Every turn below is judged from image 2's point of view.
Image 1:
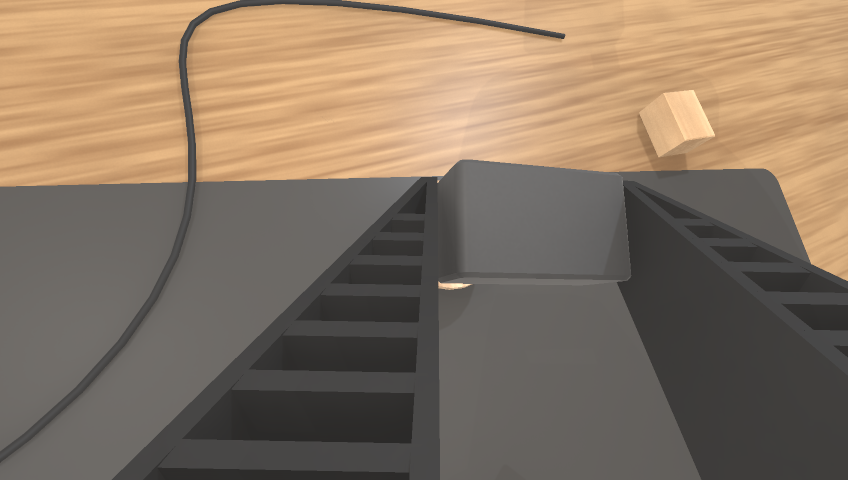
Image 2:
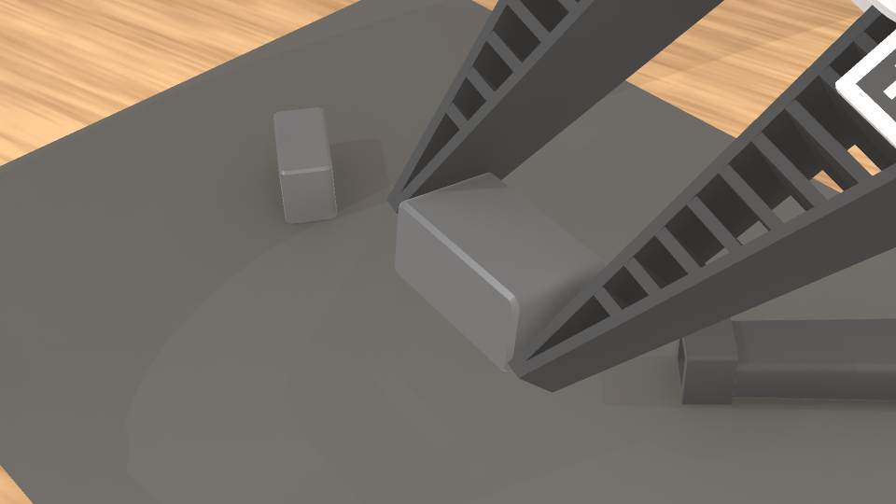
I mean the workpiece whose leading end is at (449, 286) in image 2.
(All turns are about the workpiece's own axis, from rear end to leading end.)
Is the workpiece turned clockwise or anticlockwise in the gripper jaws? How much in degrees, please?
anticlockwise, 15 degrees
